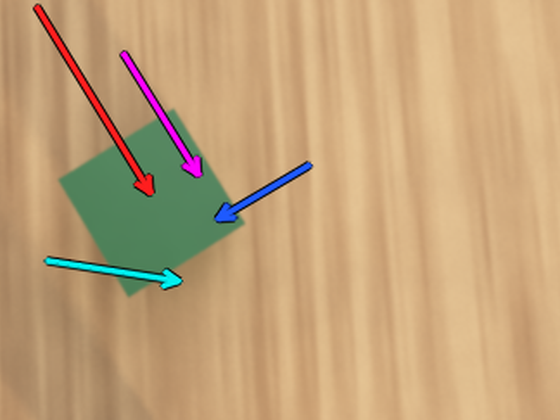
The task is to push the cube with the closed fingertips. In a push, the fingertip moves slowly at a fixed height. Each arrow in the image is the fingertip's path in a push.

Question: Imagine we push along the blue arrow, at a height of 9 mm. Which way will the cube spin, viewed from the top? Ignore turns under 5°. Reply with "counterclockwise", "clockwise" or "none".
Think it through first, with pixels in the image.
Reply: The push goes from (308, 165) to (218, 218).
In the image, it goes mostly left.
The center of mass is at (155, 201).
The push's line passes below the center of mass.
Pushing left, below the center of mass, turns it clockwise.
Answer: clockwise
